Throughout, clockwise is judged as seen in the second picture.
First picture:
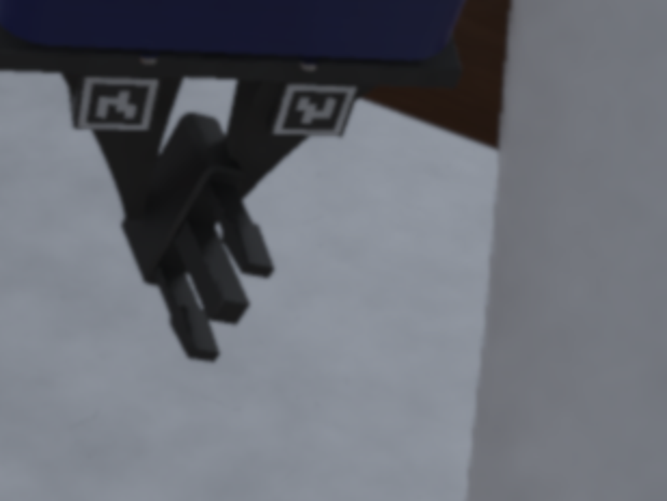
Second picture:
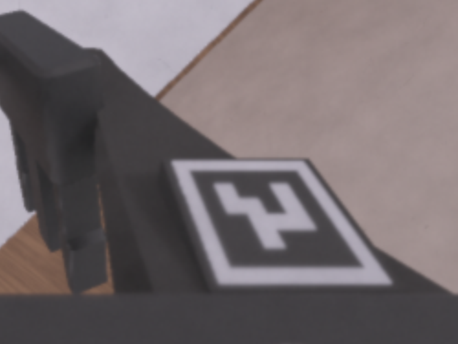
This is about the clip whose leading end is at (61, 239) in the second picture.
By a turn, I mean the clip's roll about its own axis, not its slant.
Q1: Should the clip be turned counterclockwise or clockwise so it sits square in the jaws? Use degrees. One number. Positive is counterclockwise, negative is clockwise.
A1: -19
